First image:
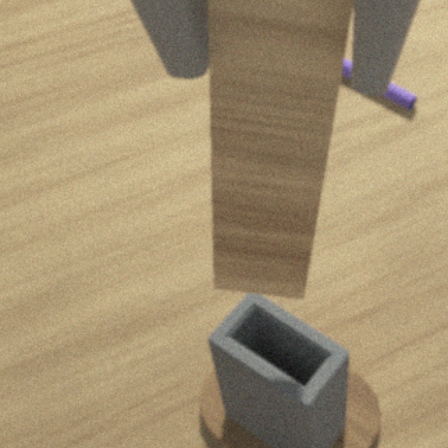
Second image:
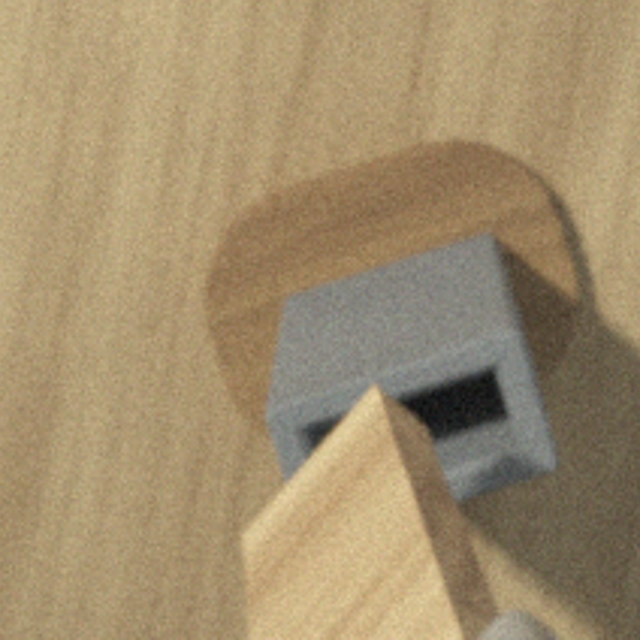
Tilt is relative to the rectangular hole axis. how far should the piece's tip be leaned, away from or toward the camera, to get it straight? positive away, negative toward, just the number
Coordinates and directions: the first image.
-3°

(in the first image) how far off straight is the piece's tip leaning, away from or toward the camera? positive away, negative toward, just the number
+3°

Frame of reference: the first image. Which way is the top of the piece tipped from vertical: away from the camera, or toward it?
toward

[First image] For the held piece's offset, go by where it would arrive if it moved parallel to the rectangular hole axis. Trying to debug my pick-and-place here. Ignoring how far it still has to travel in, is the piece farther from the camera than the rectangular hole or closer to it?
Farther

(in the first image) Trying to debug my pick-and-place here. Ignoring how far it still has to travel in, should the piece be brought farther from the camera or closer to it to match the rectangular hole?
Closer

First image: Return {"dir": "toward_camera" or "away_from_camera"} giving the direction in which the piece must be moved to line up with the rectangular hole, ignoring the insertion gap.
{"dir": "toward_camera"}

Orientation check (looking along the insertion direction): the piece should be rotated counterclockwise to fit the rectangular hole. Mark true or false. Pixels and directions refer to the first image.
False

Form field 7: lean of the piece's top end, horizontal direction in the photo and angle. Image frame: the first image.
Right, 5°

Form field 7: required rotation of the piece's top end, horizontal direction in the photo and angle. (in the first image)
Left, 5°

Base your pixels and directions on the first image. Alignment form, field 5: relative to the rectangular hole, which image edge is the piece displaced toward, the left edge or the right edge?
Left edge
